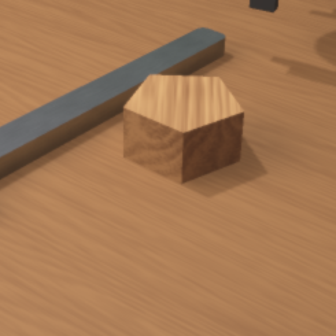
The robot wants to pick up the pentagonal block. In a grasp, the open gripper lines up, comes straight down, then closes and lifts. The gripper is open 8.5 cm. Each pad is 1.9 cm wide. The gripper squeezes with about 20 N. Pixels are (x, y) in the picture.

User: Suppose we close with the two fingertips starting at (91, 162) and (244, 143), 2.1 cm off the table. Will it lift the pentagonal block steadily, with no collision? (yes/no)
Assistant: no
